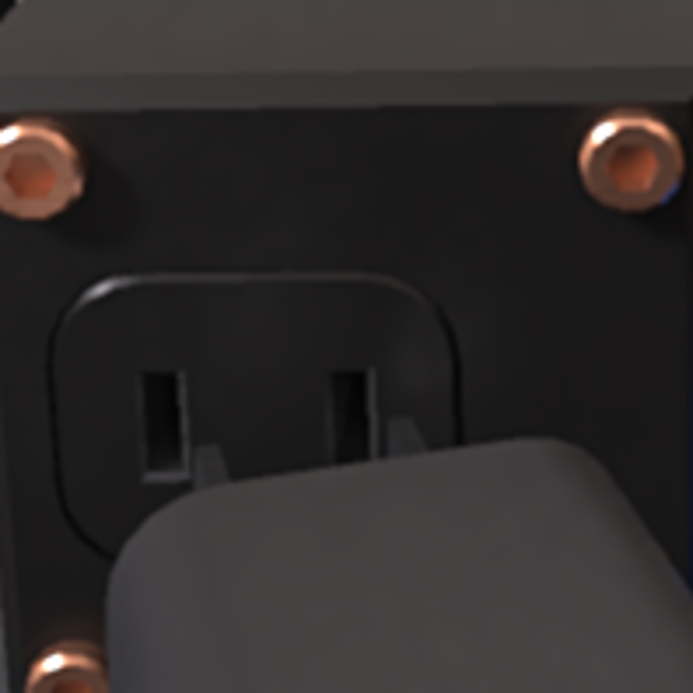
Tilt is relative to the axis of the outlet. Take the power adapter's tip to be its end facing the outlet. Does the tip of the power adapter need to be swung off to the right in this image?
Yes.
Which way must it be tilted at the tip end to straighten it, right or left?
right
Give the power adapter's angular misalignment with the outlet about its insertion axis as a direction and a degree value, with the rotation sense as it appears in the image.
clockwise 2 deg
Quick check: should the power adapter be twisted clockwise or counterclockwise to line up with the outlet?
counterclockwise
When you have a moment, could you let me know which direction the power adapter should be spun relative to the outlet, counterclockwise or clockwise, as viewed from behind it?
Counterclockwise
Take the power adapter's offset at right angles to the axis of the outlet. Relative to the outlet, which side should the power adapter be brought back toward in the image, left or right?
Left
